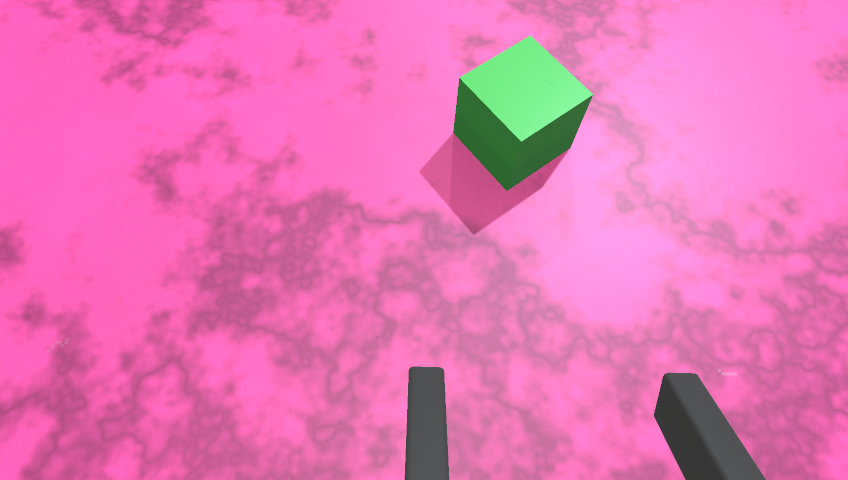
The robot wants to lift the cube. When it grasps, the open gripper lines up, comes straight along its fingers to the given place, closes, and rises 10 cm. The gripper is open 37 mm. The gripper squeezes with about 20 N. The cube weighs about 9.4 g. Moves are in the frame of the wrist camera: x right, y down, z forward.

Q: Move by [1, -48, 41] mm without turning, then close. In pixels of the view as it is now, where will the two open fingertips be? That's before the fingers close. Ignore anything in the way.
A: [439, 147] and [594, 151]

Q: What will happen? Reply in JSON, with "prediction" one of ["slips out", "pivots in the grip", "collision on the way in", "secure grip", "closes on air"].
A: {"prediction": "slips out"}

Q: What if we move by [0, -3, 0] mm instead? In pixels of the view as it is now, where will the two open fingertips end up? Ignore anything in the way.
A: [443, 372] and [657, 377]

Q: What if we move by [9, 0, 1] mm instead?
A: [493, 388] and [705, 393]
